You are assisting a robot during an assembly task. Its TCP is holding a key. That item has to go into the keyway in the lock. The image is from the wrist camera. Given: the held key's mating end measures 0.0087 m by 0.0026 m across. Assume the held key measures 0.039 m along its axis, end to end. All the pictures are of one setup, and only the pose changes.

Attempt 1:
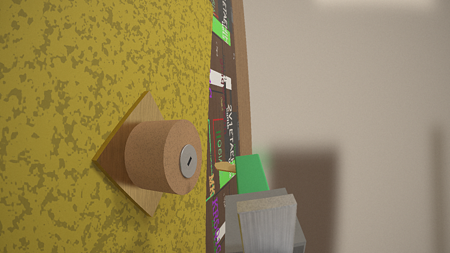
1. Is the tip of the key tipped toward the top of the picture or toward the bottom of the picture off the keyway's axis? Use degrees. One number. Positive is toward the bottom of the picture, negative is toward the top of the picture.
-6

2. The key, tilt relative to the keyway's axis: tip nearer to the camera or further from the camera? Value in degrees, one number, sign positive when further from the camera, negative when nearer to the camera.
-4
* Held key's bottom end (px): [215, 164]
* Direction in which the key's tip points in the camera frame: [-0.96, -0.09, 0.28]

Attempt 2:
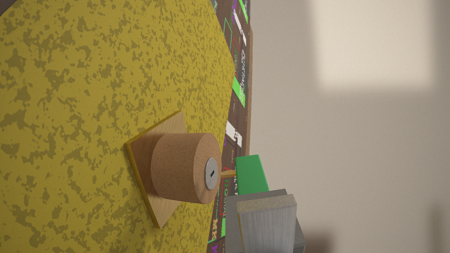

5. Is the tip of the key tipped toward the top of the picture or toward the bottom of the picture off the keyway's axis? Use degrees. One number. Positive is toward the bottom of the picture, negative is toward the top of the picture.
7

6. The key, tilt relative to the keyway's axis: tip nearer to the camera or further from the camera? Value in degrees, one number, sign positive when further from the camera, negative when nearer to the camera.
19
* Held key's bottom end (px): [220, 174]
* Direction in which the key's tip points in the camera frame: [-0.80, 0.21, 0.57]
